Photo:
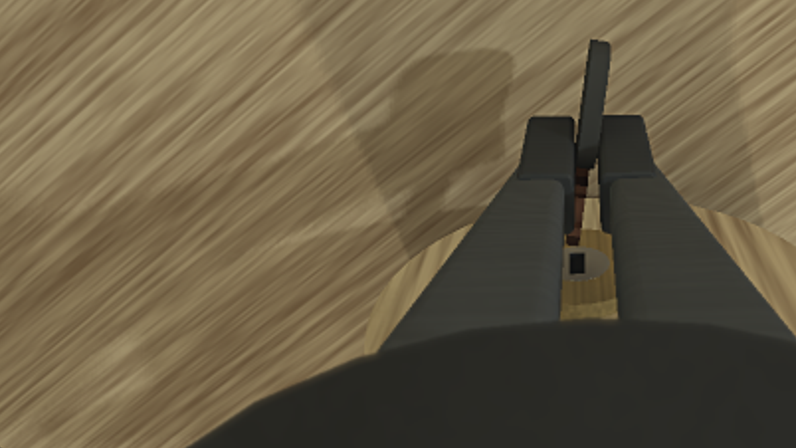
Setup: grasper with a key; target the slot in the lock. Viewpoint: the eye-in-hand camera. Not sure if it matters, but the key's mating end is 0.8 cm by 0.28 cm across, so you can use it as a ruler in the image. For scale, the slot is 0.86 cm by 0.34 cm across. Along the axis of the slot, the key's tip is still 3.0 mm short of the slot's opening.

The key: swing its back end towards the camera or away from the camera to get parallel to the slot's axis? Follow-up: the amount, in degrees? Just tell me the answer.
9.7° towards
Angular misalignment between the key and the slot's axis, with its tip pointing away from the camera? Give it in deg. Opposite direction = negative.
-9.7
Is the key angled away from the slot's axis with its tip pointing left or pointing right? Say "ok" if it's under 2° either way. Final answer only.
Left
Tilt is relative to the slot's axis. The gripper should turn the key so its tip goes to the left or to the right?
So the tip goes to the right.
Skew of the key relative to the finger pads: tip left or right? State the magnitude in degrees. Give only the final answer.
8.8° left
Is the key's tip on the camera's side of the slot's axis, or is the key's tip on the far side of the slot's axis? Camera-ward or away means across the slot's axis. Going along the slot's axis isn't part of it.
Far side
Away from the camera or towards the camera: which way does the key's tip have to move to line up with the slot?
Towards
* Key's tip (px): (572, 243)
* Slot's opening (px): (577, 263)
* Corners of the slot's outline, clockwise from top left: (569, 253), (584, 252), (585, 273), (569, 274)
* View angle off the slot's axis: 59.1°
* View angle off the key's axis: 70.5°
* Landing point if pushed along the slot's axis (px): (572, 255)
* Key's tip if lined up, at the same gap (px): (576, 251)
